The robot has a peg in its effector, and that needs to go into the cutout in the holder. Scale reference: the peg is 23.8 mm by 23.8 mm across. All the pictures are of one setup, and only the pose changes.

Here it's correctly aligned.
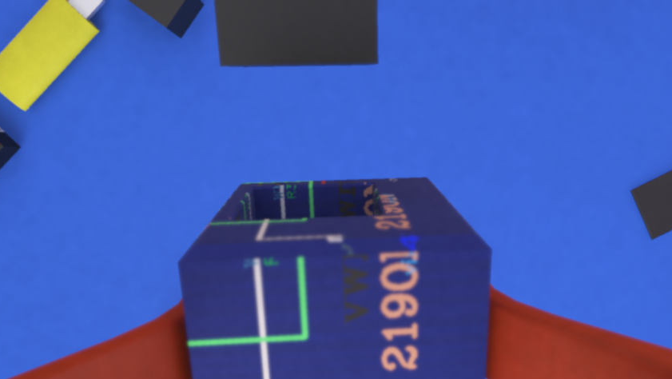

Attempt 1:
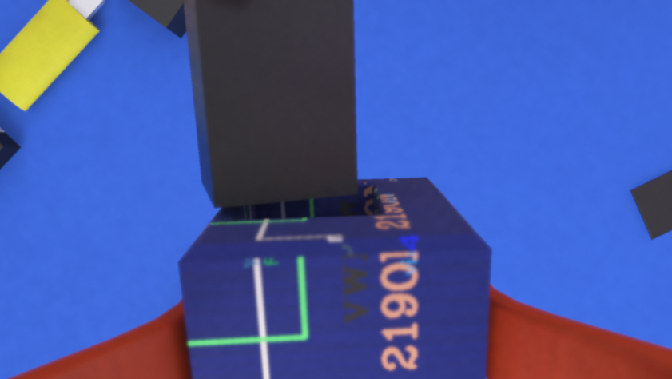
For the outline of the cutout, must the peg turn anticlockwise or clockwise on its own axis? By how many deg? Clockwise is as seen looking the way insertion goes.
18 degrees clockwise
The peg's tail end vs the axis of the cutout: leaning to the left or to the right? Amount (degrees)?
0 degrees
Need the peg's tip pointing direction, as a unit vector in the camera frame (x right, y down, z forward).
[0.01, 0.97, 0.26]

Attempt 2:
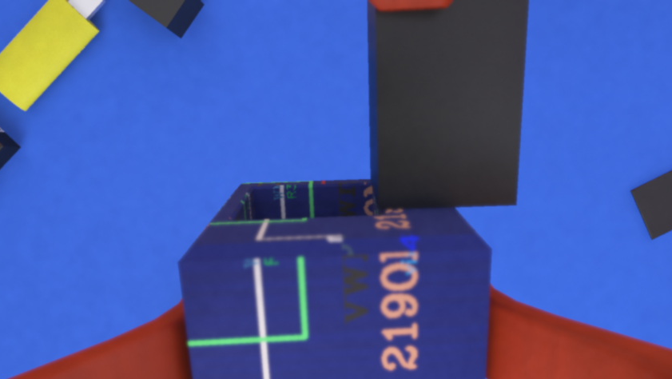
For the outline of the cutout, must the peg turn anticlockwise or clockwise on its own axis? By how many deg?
1 degree anticlockwise
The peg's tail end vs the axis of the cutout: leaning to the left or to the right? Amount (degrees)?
0 degrees
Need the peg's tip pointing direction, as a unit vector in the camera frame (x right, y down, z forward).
[0.02, 0.96, 0.28]

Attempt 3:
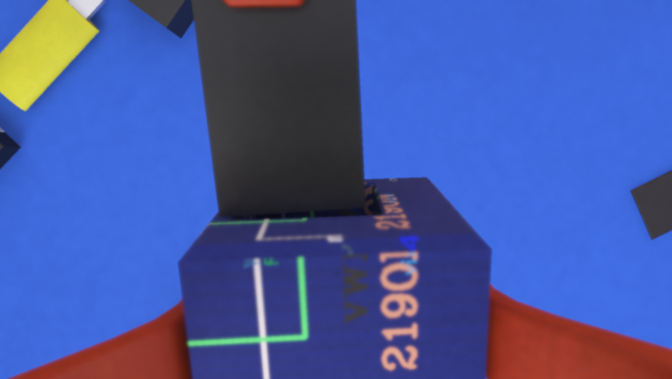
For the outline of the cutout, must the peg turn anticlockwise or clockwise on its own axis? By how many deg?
1 degree clockwise
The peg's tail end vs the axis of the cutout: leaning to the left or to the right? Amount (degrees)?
1 degree left
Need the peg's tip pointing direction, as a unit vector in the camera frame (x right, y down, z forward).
[0.04, 0.96, 0.28]
